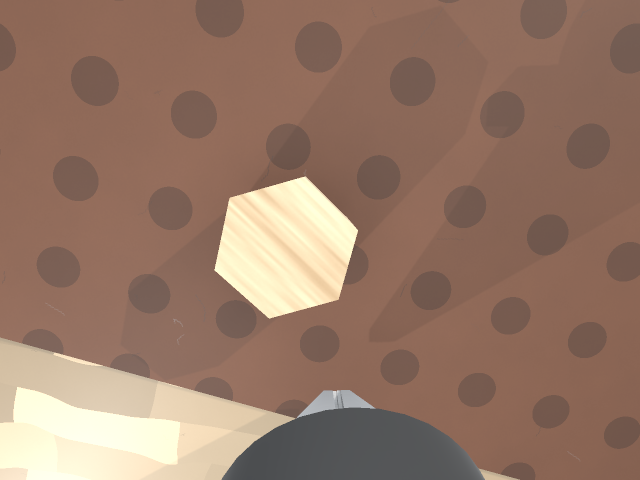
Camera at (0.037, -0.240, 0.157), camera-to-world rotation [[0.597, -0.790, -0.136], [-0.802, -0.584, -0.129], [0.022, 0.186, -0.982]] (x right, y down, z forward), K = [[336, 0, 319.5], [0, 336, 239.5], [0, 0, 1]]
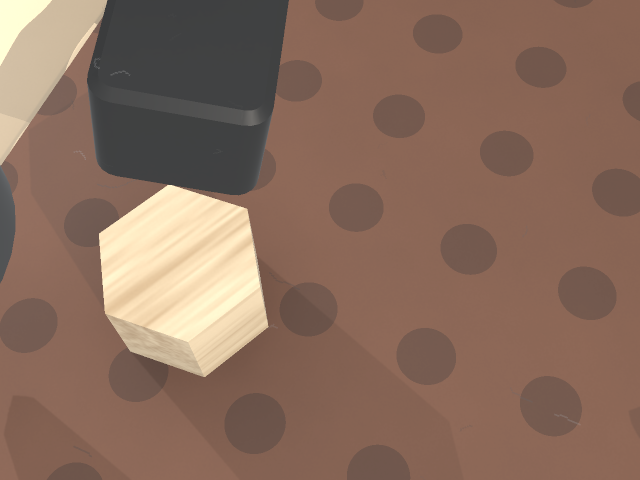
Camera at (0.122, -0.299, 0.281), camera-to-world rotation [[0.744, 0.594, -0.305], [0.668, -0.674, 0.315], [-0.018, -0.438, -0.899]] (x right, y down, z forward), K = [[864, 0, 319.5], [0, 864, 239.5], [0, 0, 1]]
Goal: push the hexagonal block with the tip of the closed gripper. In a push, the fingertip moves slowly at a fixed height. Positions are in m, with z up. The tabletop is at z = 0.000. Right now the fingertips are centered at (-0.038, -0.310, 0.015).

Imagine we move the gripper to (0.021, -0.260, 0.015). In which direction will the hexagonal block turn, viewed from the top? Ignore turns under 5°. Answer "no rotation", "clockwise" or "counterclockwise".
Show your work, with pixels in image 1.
The push goes from (336, 395) to (327, 236).
In image 1, it goes mostly up.
The center of mass is at (289, 241).
The push's line passes right of the center of mass.
Pushing up, right of the center of mass, turns it counterclockwise.
Answer: counterclockwise

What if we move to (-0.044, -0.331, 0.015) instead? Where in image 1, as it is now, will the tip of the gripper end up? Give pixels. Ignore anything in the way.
(364, 427)

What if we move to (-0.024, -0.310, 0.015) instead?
(353, 374)
